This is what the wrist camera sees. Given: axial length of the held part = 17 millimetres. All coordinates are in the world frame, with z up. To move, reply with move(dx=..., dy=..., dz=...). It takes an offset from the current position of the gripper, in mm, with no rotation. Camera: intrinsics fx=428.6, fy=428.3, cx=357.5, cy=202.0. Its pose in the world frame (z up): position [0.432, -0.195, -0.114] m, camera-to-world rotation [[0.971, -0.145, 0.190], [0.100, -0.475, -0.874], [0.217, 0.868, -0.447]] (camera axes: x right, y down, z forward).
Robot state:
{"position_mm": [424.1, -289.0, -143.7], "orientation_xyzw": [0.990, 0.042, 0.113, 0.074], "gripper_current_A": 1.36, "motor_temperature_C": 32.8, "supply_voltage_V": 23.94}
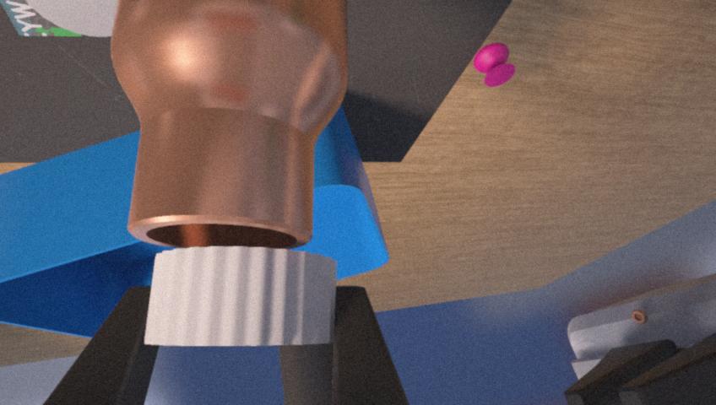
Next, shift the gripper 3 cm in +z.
move(dx=0.0, dy=0.0, dz=30.0)
